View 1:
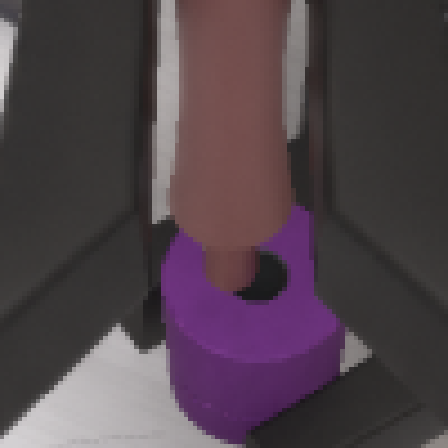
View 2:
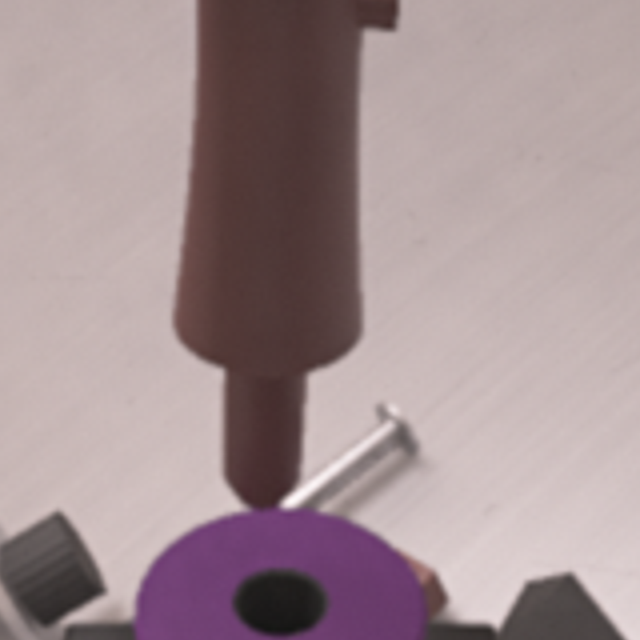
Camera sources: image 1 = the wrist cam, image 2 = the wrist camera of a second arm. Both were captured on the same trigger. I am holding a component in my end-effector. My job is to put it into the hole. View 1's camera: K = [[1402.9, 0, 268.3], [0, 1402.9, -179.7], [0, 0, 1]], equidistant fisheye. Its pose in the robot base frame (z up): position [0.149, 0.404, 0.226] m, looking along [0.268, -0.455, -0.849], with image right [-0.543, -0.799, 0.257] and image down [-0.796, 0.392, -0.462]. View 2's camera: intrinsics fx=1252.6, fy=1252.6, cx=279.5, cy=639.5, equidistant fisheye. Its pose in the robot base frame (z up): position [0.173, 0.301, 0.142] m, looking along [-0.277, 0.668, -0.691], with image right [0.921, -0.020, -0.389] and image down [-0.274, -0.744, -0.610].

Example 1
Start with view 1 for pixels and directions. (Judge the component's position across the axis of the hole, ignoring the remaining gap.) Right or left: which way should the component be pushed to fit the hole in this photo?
It should be pushed to the right.

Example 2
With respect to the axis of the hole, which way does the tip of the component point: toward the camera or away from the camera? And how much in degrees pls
Toward, 3°

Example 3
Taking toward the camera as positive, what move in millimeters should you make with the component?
-3.7 mm

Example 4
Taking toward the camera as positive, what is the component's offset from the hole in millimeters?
3.7 mm
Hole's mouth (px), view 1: (257, 275)
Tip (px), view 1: (230, 278)
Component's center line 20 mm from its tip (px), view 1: (231, 160)
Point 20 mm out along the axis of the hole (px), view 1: (261, 170)
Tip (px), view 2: (261, 493)
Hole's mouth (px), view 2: (280, 601)
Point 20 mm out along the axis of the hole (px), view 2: (282, 357)
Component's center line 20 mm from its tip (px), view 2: (271, 236)
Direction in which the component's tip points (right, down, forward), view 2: [-0.04, 0.65, 0.76]
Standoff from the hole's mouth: 5.8 mm
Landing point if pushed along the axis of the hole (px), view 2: (261, 556)
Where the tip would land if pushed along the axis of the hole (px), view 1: (229, 305)

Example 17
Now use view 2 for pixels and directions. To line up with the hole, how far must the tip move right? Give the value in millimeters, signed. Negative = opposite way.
1.3

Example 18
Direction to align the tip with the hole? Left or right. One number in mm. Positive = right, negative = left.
1.3

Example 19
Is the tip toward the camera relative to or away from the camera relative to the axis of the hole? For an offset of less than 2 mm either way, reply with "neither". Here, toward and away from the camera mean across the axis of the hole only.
Away
